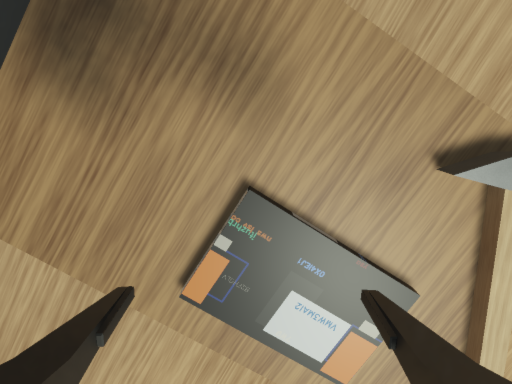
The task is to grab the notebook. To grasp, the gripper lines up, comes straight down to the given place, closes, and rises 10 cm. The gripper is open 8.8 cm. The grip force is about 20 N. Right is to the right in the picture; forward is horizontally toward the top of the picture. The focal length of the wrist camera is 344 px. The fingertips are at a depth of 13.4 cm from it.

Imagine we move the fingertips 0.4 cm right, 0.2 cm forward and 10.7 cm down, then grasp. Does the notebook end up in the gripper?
No

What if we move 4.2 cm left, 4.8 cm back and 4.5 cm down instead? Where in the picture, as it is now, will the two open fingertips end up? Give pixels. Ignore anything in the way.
[91, 327] and [252, 329]

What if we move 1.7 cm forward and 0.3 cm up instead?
[128, 253] and [366, 256]

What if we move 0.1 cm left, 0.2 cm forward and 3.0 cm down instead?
[152, 255] and [338, 257]

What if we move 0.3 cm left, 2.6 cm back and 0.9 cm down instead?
[141, 335] and [344, 337]

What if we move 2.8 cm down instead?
[154, 260] and [342, 263]

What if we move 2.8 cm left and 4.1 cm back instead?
[74, 380] and [286, 382]

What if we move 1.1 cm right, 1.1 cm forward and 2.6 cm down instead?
[177, 240] and [370, 243]
